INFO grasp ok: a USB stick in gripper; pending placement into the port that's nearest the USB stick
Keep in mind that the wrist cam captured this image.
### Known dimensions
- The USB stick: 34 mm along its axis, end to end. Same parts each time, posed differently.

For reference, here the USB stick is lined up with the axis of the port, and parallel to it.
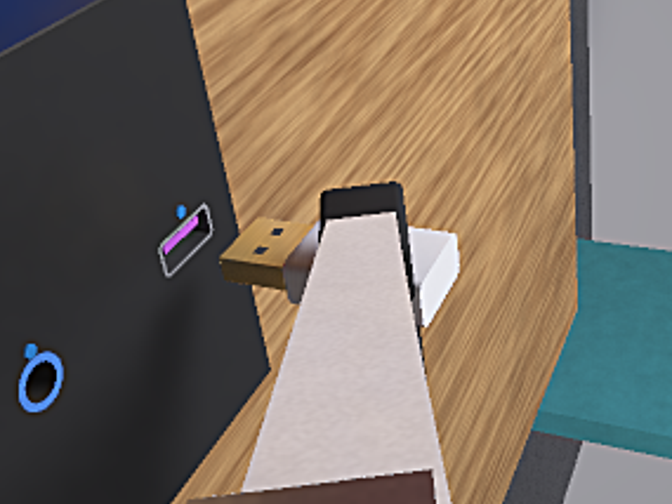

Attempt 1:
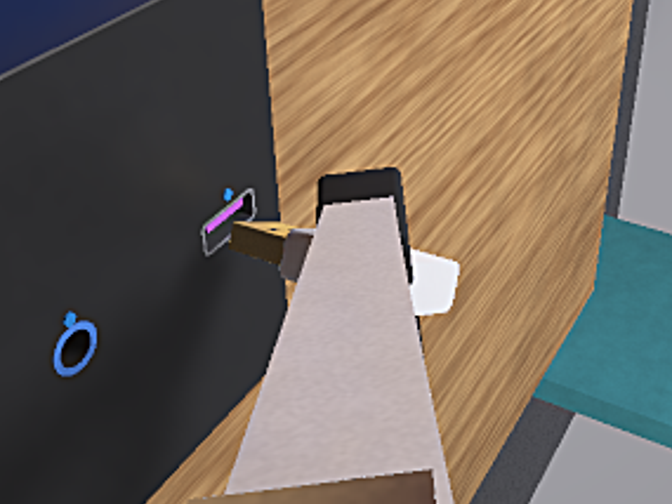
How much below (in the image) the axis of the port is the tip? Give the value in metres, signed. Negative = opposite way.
0.0008
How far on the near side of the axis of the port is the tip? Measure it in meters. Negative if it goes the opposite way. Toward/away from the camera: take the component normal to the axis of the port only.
0.0015
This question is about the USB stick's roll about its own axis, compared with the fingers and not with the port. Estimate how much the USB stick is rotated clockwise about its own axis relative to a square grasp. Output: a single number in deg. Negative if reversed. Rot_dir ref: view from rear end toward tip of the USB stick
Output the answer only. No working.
31.6
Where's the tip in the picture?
(254, 235)
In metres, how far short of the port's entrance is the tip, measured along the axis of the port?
0.0064 m

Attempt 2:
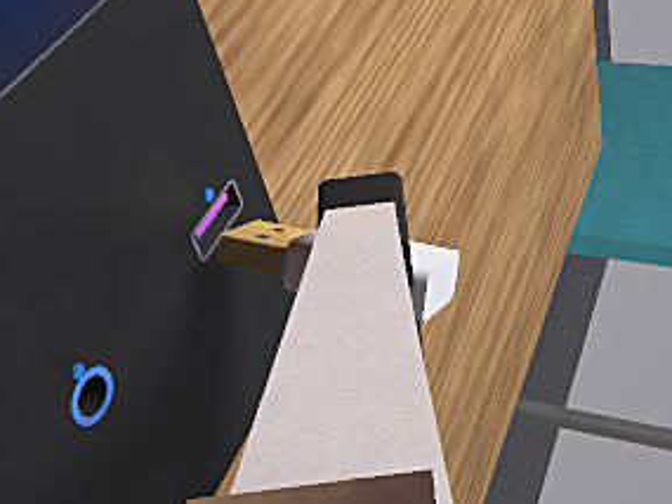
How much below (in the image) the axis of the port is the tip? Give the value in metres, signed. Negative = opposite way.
0.0027
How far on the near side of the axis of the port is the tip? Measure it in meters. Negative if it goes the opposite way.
0.0004
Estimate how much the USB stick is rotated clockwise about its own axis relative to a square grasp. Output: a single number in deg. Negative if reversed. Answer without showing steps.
22.3
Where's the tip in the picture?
(237, 239)
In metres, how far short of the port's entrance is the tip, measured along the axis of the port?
0.0045 m

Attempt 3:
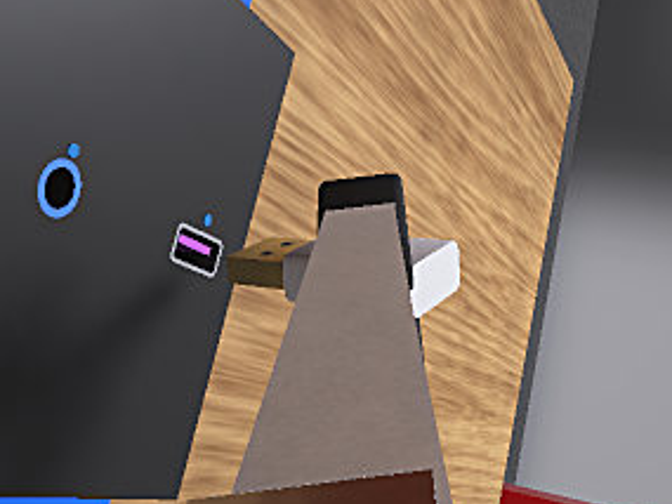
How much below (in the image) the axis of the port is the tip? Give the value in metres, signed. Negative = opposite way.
0.0000
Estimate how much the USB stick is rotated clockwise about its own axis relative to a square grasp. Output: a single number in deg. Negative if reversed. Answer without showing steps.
16.3
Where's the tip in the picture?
(250, 259)
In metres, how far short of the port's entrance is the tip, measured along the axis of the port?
0.0102 m
